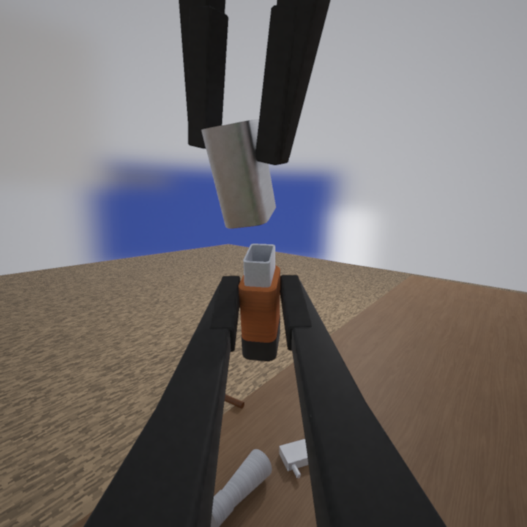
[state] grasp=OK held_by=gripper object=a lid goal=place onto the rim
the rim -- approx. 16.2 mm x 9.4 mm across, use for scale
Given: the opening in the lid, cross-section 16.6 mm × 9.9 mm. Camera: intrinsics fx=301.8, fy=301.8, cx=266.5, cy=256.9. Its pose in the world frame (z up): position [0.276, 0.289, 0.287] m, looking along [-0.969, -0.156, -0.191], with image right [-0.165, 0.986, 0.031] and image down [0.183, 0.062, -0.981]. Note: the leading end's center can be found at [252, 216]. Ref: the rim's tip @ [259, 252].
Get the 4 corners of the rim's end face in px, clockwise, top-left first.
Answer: [251, 243], [275, 244], [269, 263], [242, 262]

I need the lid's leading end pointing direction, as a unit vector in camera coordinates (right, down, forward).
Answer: [0.18, 0.90, 0.40]

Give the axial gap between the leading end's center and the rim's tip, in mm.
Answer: 14.8

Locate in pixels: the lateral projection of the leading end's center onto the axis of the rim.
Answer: [258, 213]

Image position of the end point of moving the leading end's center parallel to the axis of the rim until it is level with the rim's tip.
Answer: [253, 257]

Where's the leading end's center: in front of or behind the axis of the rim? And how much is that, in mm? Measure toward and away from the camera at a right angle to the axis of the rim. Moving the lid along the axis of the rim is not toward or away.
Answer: 3.8 mm in front

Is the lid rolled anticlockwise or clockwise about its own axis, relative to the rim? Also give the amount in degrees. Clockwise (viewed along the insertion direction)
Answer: 3° clockwise

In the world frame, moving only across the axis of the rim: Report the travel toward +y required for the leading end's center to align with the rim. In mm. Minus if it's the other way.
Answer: 1.5

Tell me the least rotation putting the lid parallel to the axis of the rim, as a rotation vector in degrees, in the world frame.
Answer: [-9, 0, 2]

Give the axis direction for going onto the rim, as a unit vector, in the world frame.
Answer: [-0.25, 0.00, -0.97]

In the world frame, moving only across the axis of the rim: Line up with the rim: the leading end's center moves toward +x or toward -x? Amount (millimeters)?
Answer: 4.1 mm -x

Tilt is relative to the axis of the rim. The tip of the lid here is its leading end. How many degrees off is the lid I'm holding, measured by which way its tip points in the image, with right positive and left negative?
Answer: 10°

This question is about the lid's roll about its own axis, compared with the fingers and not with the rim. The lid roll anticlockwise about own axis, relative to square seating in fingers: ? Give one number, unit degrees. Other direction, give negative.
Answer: 19

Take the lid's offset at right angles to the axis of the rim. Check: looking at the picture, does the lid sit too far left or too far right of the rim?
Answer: Too far left

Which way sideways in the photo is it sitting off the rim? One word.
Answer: left
